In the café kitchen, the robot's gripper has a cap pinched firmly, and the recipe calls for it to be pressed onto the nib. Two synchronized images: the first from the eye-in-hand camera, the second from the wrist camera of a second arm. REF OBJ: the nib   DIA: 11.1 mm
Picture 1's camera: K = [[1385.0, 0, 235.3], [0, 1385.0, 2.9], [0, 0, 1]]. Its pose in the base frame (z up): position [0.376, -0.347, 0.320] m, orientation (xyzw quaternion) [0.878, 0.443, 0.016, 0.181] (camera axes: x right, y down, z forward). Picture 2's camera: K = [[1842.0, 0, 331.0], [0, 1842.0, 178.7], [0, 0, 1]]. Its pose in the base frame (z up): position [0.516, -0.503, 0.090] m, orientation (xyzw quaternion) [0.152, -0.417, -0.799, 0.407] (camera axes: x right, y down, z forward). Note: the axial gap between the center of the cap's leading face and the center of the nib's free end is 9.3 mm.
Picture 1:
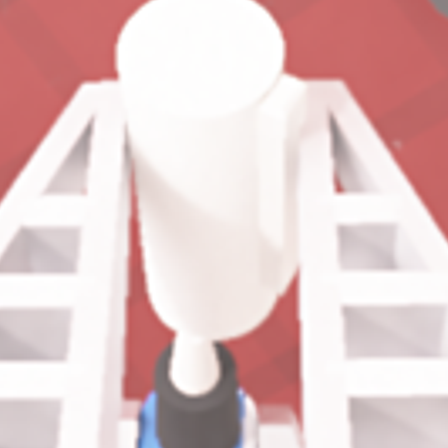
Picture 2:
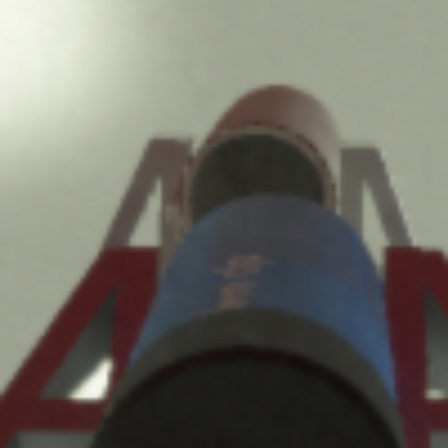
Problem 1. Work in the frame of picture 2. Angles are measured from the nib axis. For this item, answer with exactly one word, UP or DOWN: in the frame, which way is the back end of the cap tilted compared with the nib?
DOWN
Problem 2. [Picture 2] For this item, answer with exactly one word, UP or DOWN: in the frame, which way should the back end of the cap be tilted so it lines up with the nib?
UP
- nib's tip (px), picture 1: [193, 330]
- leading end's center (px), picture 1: [214, 281]
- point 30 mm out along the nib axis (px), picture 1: [186, 176]
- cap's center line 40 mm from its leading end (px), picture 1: [200, 54]
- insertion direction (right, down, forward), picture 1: [0.00, 0.68, 0.74]
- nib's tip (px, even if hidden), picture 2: [282, 231]
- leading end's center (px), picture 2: [257, 201]
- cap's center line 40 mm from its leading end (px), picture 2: [277, 149]
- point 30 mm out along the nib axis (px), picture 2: [290, 171]
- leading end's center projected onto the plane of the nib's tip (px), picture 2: [252, 222]
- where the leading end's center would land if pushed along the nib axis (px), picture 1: [215, 324]
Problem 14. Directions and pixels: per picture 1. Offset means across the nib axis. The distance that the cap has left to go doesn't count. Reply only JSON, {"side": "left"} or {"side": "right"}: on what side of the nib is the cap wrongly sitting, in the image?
{"side": "right"}
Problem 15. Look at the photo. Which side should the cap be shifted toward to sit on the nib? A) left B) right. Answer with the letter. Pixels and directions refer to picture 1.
A
